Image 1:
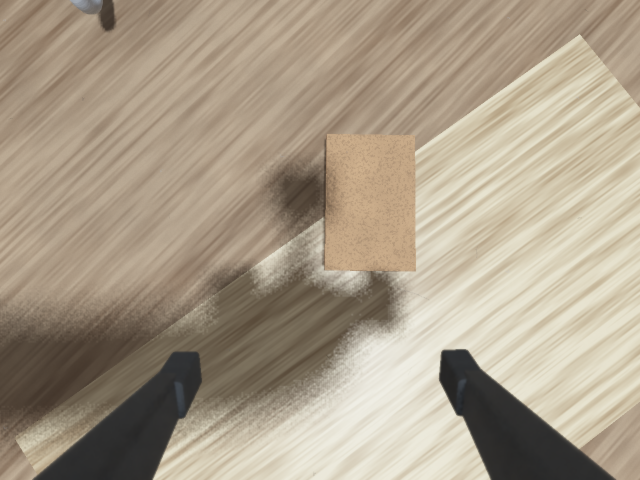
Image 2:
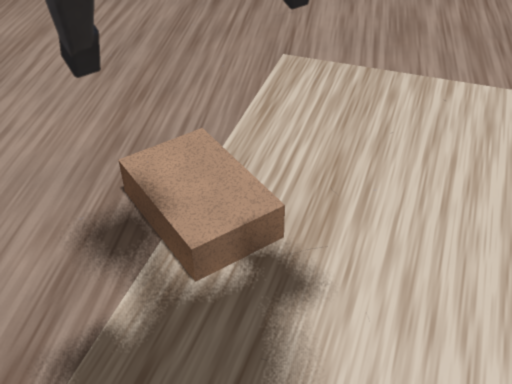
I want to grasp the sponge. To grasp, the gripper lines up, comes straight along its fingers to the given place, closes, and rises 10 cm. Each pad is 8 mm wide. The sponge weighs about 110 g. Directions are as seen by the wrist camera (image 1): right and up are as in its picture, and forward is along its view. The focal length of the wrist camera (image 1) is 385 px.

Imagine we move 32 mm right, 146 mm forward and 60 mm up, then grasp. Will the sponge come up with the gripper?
Yes.

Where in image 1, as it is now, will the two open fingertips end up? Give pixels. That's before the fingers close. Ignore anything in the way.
[314, 207] and [419, 206]

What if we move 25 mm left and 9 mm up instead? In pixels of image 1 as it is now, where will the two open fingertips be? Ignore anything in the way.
[116, 338] and [354, 336]

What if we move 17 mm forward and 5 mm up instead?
[216, 335] and [423, 333]

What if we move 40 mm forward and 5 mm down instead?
[232, 345] and [408, 344]

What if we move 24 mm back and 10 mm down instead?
[170, 444] and [470, 441]

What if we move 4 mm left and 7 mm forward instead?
[196, 360] and [420, 358]

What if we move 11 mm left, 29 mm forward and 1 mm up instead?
[195, 337] and [385, 335]

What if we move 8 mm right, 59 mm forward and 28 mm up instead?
[258, 263] and [416, 261]
